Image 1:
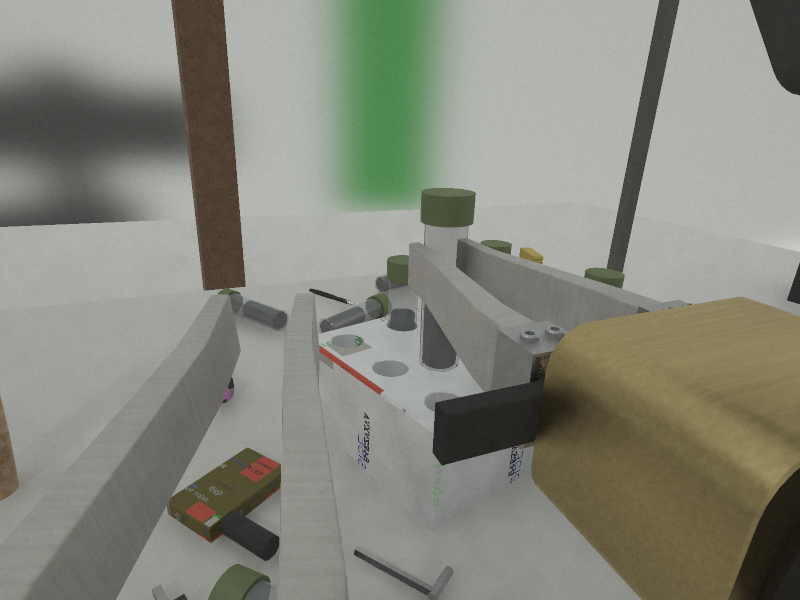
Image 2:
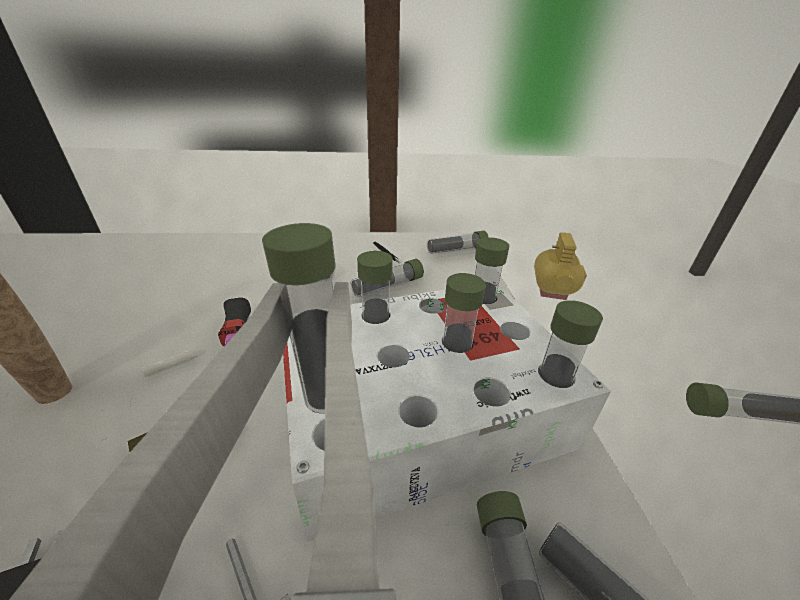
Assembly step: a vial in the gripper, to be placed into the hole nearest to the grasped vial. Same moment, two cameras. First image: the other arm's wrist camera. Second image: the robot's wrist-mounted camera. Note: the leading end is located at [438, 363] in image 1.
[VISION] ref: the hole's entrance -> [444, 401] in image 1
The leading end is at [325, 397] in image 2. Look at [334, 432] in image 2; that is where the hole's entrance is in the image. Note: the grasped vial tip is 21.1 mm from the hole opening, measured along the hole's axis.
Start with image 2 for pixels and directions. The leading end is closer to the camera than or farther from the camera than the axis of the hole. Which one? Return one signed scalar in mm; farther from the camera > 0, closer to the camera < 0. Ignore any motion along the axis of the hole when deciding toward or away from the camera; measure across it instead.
4.9

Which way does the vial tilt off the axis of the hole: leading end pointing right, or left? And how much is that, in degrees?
Right, 1°

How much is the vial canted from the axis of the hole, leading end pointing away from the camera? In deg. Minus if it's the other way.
0

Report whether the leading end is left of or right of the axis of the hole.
Left
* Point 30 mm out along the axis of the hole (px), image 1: [448, 350]
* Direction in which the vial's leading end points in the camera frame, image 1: [-0.02, 0.92, 0.38]
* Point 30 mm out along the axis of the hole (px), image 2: [329, 391]
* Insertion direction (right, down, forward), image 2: [-0.03, 0.84, 0.54]
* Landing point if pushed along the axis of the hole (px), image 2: [329, 425]
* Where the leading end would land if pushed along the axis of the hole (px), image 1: [435, 398]
